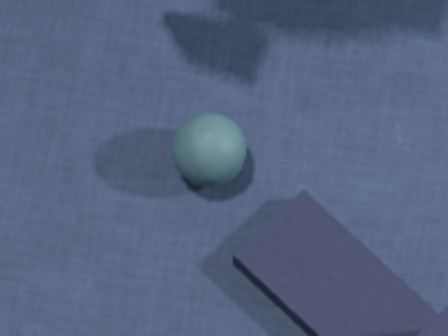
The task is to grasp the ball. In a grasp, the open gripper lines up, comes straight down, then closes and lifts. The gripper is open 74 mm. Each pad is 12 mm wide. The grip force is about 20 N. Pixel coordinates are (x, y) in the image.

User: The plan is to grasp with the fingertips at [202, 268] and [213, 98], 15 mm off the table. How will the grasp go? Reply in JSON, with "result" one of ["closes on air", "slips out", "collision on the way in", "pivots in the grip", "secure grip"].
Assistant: {"result": "secure grip"}
